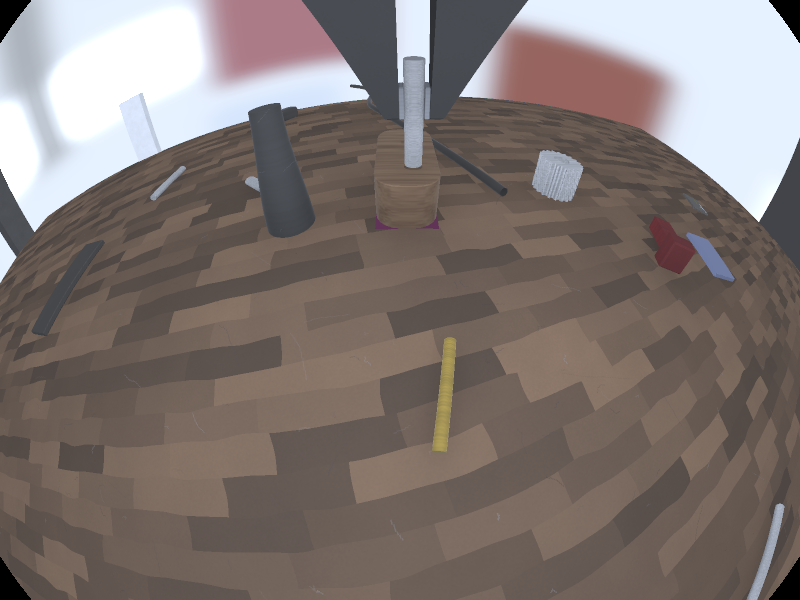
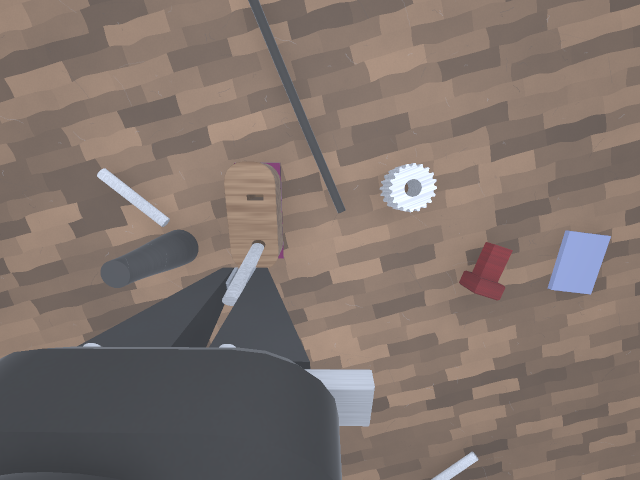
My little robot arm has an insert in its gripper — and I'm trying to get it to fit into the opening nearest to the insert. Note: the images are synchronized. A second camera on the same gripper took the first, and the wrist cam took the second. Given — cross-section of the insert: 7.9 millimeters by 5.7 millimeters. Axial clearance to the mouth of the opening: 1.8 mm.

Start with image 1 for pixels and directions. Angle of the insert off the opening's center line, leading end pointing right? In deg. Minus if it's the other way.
1
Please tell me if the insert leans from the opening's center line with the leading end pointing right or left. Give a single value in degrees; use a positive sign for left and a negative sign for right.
-1
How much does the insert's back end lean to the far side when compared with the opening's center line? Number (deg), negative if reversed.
-11
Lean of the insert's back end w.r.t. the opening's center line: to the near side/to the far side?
near side
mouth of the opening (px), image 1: (413,166)
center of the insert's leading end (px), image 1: (413,164)
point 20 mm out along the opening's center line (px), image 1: (414,128)
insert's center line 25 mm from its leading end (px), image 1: (413,119)
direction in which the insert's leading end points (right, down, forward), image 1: [0.02, 0.42, 0.91]
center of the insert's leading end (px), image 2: (257,246)
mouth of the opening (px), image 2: (258,244)
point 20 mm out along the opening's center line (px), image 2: (250,254)
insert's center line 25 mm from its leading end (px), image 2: (247,268)
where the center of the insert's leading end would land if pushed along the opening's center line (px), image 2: (258,246)
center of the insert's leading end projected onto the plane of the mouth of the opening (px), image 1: (413,167)
